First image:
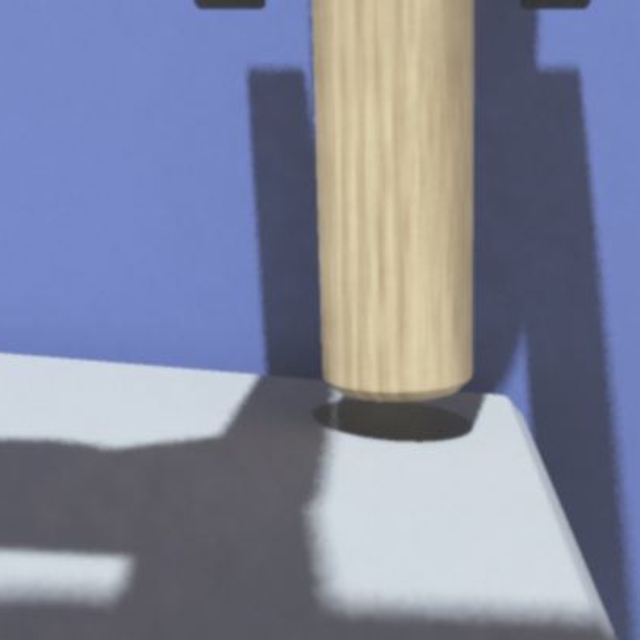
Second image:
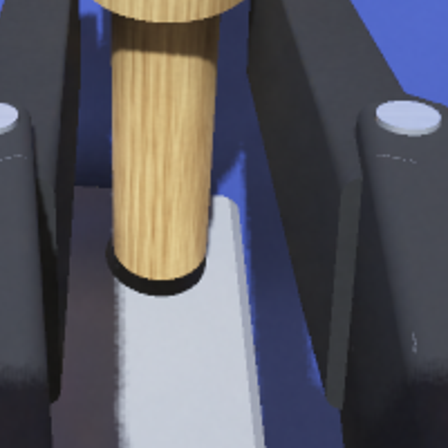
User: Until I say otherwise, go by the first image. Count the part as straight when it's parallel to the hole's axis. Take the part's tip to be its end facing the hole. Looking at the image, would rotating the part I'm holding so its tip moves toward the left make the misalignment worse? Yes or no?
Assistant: No
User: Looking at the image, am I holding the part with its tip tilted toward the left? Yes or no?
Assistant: No
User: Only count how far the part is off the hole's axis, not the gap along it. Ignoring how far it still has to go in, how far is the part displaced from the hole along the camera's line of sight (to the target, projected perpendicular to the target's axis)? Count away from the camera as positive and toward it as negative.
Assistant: -1.5 mm
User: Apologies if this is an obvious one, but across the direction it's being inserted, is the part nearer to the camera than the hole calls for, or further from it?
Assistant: nearer
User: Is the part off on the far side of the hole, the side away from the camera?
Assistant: No
